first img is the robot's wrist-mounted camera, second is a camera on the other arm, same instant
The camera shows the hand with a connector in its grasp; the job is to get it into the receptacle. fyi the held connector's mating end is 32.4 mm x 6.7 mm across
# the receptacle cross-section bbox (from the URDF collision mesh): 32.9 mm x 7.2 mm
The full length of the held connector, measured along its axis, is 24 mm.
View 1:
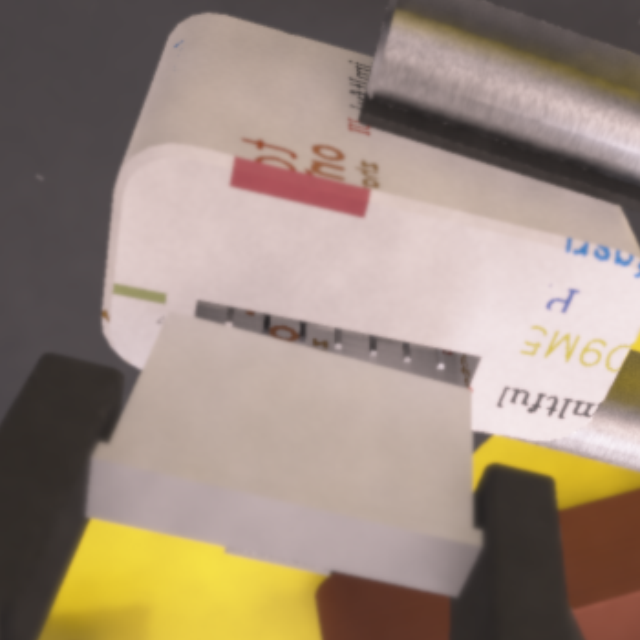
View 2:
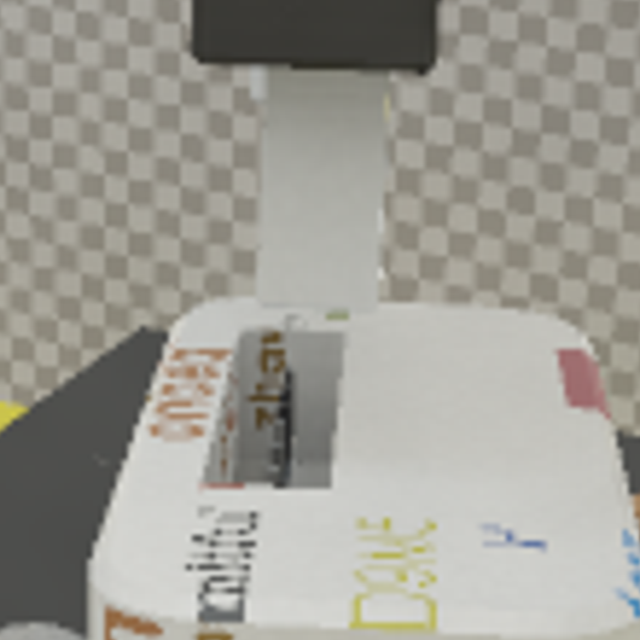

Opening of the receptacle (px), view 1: (338, 354)
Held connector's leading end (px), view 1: (318, 374)
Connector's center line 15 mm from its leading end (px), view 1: (299, 467)
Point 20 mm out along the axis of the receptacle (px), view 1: (339, 474)
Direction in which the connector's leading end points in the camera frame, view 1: [0.00, -0.63, 0.77]
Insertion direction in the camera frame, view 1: [-0.11, -0.66, 0.75]
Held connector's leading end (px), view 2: (325, 272)
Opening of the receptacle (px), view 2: (280, 400)
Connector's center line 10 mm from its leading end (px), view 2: (333, 111)
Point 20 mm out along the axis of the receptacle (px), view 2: (292, 79)
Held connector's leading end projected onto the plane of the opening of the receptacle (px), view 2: (320, 389)
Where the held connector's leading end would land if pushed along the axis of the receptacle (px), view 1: (319, 333)
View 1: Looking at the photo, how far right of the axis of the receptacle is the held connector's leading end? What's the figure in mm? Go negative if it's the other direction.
-2.1
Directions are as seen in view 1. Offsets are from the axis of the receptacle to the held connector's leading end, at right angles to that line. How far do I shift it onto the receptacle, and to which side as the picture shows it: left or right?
2.1 mm to the right
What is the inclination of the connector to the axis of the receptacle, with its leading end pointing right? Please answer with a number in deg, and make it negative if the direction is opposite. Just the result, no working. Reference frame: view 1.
6.3
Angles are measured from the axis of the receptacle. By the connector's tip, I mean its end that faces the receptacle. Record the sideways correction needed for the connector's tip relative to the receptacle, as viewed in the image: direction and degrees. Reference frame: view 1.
Left, 6.3°
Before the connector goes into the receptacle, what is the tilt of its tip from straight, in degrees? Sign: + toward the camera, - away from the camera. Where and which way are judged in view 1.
-1.5°
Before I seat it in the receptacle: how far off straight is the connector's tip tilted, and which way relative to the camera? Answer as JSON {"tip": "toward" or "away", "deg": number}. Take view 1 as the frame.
{"tip": "away", "deg": 1.5}
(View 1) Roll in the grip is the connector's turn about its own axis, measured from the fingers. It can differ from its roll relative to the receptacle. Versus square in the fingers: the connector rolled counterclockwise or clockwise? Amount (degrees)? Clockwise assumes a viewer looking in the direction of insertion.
0.0°
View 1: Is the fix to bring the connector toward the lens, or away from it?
Away from the lens, 2.9 mm.
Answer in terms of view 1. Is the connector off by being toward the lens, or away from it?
Toward the lens, 2.9 mm.
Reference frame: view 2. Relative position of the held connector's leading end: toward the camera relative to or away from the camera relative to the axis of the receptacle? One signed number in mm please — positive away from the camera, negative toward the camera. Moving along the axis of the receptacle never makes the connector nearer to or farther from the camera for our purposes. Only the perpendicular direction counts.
2.7
